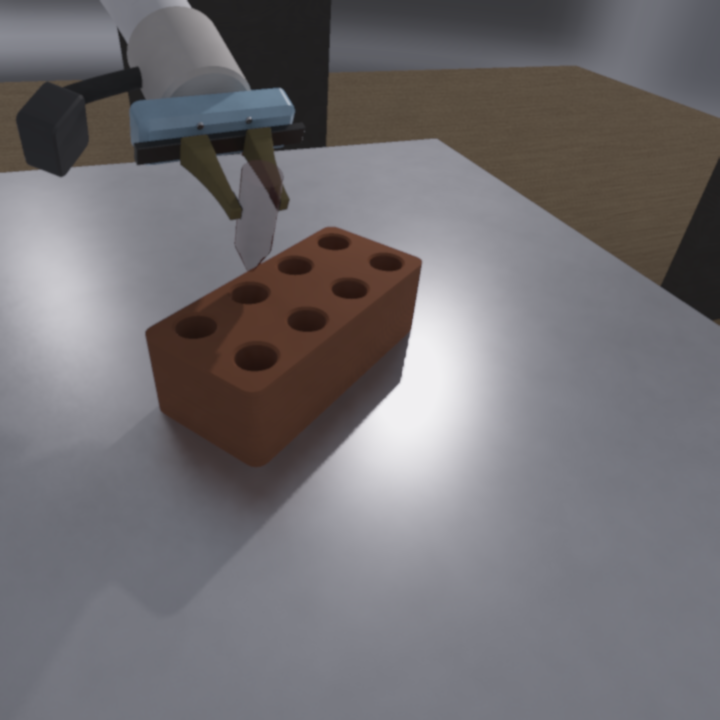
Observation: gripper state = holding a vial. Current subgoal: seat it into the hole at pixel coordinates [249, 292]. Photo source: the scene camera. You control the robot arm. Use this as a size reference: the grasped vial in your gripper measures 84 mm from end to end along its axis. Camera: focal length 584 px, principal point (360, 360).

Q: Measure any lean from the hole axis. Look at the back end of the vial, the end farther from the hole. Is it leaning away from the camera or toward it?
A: Toward it
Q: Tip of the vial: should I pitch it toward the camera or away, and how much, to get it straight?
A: Toward, 16.1°
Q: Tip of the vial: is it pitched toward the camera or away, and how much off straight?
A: Away, 16.1°
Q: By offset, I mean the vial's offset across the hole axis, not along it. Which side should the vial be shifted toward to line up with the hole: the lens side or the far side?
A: the lens side
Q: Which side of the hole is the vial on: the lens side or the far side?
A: the far side
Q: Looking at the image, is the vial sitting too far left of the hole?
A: No
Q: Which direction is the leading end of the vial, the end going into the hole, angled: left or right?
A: left
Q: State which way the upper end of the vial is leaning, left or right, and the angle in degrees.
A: Right, 7.2 degrees
